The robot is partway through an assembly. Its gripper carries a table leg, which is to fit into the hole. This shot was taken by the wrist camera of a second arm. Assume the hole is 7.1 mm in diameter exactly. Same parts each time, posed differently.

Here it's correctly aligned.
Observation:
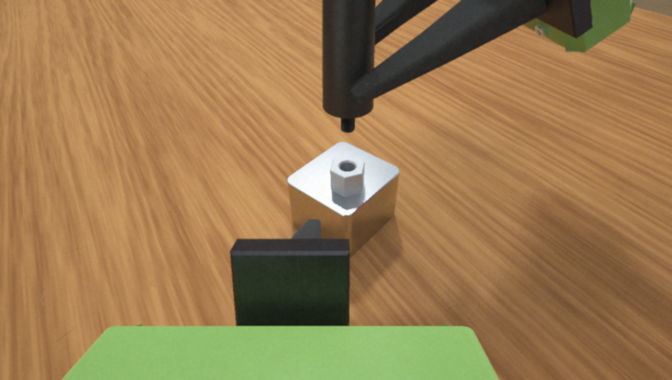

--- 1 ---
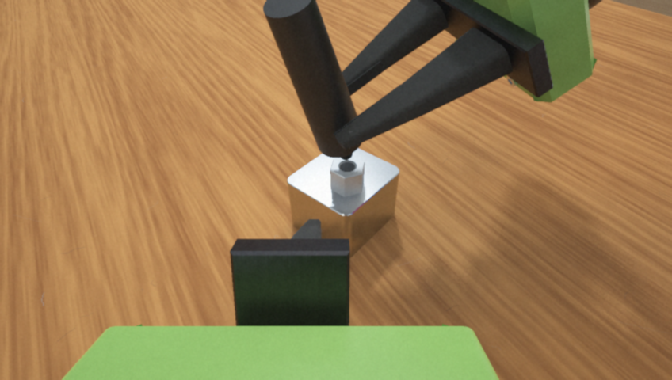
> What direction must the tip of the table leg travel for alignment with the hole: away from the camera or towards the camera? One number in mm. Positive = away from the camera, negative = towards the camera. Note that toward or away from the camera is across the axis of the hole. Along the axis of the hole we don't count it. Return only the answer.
-3.6
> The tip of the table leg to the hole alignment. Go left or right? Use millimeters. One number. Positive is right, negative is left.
0.5
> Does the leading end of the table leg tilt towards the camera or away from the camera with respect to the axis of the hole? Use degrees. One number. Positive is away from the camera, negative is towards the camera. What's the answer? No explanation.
14

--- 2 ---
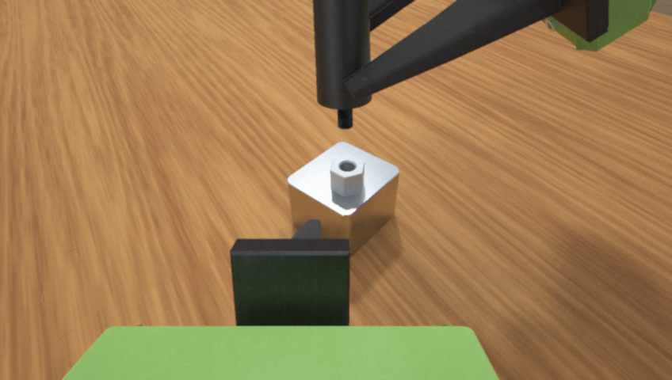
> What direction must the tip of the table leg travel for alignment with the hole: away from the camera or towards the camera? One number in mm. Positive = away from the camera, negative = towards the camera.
9.2
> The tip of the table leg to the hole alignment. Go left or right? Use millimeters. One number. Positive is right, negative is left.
0.9
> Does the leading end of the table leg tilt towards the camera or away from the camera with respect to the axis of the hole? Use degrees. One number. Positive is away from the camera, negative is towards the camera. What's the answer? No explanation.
-7

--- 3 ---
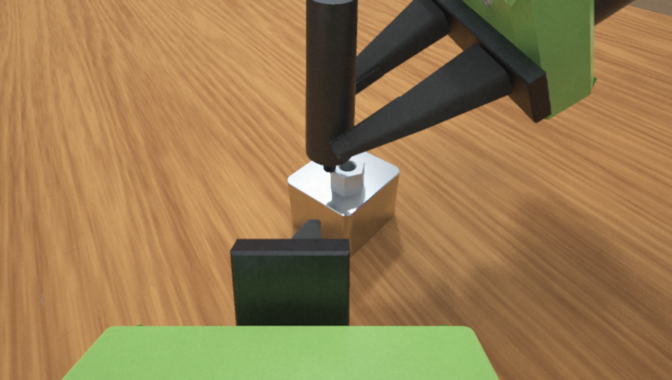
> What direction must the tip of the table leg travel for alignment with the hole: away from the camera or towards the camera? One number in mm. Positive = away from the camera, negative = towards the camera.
2.4
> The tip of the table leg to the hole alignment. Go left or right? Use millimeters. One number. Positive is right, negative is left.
8.0
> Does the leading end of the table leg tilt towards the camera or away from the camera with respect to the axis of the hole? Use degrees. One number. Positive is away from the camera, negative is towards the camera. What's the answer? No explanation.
6

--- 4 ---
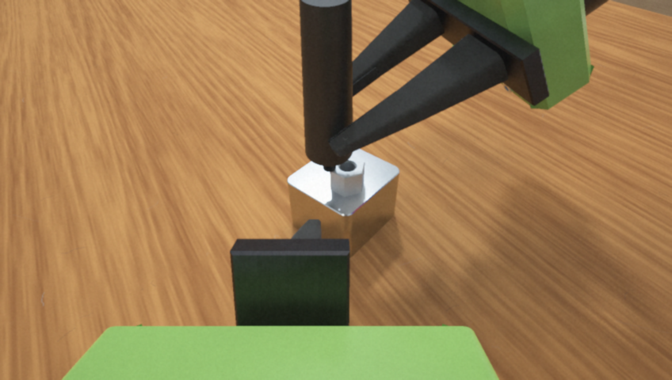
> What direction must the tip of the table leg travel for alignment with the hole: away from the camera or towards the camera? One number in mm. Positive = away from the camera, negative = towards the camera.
1.9
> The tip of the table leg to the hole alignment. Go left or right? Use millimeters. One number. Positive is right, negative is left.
8.0
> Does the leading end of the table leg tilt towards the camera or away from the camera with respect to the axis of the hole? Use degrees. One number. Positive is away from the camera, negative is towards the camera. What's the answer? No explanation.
8

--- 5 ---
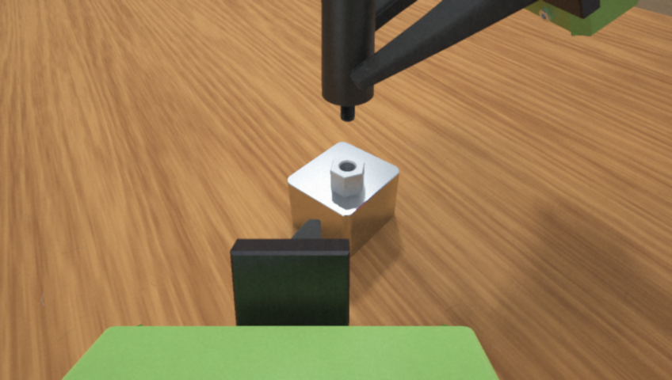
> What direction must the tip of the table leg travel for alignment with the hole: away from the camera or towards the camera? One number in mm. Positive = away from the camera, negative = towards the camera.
0.0
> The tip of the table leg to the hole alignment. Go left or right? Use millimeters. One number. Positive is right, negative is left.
0.1
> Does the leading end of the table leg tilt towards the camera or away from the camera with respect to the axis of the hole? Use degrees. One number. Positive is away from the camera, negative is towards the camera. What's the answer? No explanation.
0

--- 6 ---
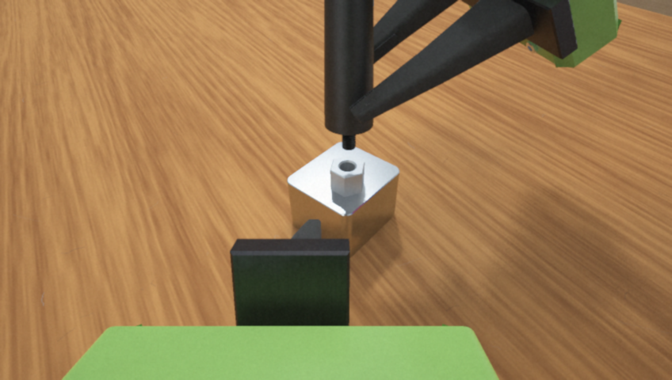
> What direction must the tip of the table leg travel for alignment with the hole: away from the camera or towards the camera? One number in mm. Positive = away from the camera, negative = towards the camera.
-0.2
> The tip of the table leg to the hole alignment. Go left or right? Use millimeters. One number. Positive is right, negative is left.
-0.5
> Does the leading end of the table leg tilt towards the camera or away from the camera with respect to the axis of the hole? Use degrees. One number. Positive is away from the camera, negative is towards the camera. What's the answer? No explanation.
-6

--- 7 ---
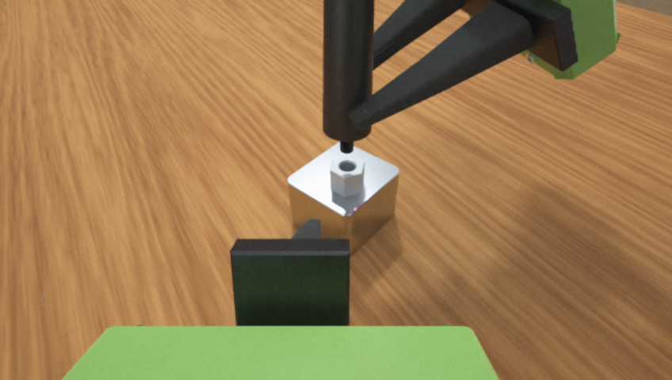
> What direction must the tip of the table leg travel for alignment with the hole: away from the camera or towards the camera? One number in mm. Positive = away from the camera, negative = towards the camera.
0.3
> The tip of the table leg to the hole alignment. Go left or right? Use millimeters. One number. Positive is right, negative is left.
0.4
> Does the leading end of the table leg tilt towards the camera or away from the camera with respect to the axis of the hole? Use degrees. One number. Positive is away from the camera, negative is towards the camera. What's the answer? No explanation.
0
